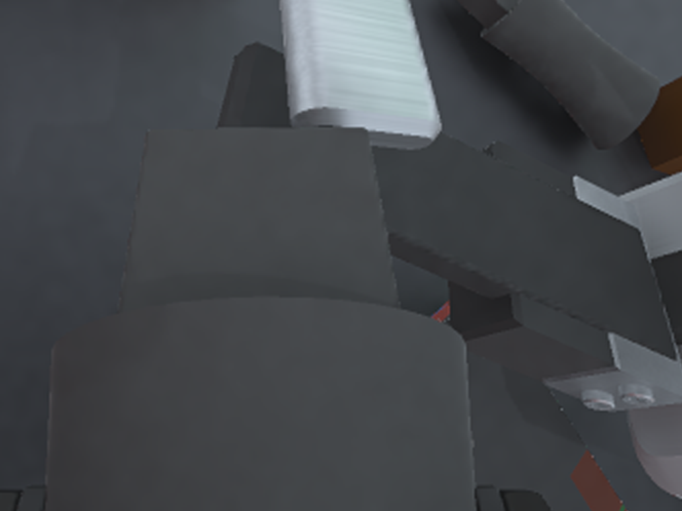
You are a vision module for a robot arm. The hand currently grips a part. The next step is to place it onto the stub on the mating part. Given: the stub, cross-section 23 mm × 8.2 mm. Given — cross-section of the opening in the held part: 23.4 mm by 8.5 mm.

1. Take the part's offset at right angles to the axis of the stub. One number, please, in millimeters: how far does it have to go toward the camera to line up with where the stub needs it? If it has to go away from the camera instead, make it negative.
-3.7 mm
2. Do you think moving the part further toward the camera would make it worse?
Yes
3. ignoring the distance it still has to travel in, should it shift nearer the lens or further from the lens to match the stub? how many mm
further from the lens, 3.7 mm
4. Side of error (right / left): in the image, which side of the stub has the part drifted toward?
Left
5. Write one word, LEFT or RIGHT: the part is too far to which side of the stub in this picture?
LEFT
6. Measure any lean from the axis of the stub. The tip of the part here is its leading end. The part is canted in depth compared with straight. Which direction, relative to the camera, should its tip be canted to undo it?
Toward the camera
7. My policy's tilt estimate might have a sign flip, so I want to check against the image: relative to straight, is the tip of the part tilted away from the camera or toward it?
The tip is tilted away from the camera.
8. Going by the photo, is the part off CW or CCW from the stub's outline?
It's off 21° CCW.
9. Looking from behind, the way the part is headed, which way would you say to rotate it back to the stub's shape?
Clockwise.
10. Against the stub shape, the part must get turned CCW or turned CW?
CW
